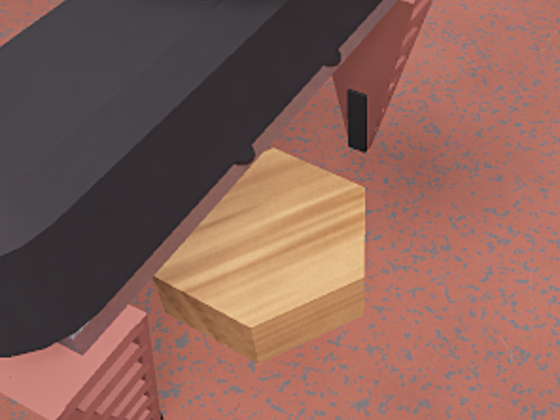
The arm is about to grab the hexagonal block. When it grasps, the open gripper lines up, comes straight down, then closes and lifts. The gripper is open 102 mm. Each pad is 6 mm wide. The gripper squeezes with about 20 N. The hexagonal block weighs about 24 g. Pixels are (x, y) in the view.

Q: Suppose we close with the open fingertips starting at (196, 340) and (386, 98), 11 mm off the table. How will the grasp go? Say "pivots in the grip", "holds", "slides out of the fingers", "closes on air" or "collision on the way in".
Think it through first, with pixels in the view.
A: Way in: clear.
The fingers overlap it by 6 mm from their tips.
Width at the pads: 52 mm
Once gripped, the pads press on it head-on.
Weight: about 24 g
Center of mass: (266, 249), 1 mm horizontally from the middle of where it's gripped
The pads can hold that.
Answer: holds
